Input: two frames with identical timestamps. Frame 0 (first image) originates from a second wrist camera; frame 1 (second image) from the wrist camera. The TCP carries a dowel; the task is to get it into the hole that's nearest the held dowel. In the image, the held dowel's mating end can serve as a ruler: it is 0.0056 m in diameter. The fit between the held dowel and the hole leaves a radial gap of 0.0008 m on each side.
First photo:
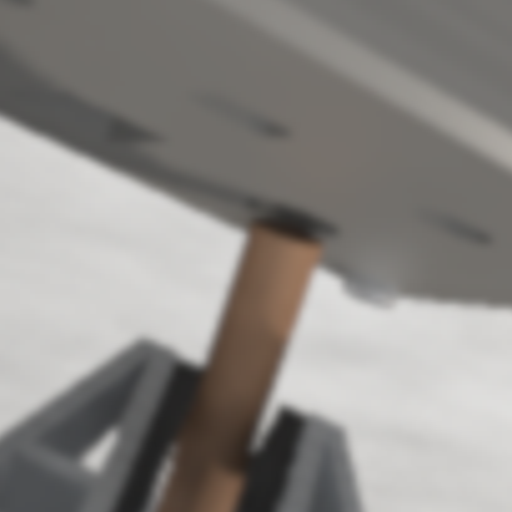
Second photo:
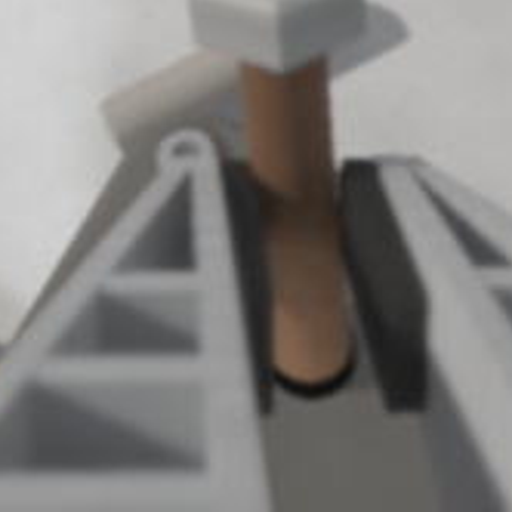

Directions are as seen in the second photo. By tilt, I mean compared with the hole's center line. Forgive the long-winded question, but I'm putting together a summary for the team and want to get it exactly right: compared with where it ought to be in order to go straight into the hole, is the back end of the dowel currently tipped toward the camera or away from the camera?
Away

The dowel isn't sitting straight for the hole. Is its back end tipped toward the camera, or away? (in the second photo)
Away
